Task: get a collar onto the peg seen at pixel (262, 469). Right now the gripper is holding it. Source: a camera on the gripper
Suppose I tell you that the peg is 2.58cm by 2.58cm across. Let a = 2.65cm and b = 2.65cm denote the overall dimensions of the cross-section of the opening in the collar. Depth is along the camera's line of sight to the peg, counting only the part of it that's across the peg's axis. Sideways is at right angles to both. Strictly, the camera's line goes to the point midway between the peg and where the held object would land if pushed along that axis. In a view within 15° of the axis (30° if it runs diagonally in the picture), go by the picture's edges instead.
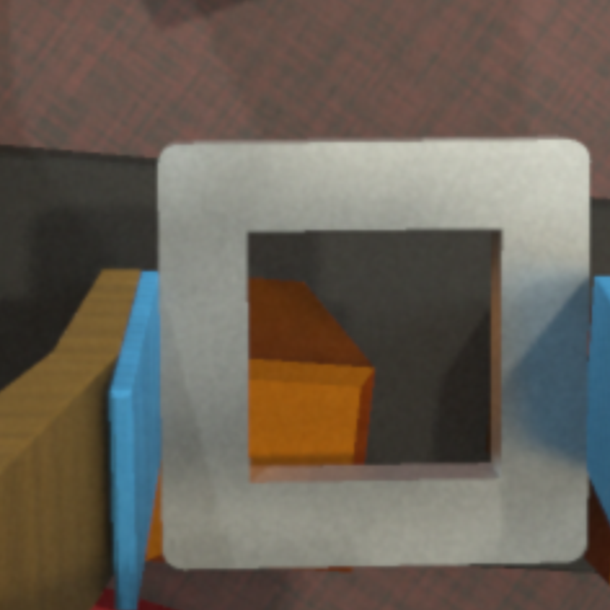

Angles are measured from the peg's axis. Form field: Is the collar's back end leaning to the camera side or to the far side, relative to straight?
The back end leans 3° to the camera side.
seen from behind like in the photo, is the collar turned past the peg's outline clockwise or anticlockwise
anticlockwise
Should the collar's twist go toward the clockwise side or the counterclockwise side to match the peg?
clockwise
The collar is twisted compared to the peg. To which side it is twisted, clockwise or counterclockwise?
Counterclockwise
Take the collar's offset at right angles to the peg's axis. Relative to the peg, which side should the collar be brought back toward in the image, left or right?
Left
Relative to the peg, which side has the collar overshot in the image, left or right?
Right
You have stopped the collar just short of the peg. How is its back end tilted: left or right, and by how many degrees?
Left, 4°
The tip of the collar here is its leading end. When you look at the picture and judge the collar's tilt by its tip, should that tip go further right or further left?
The tip should go further left.
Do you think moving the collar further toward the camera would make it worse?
Yes
